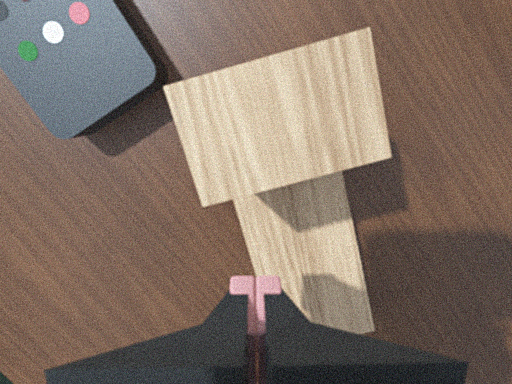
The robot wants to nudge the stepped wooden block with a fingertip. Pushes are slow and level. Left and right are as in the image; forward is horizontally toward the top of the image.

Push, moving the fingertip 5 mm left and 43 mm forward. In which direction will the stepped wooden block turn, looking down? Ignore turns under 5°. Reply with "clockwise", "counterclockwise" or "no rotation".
clockwise

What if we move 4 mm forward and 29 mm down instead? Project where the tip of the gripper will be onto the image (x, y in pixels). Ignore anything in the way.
[255, 248]

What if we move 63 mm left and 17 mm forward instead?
[38, 250]

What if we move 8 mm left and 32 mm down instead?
[234, 256]

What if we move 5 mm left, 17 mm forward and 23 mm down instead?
[241, 223]

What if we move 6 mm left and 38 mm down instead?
[241, 249]

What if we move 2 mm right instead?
[264, 302]

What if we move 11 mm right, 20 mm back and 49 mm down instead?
[278, 278]
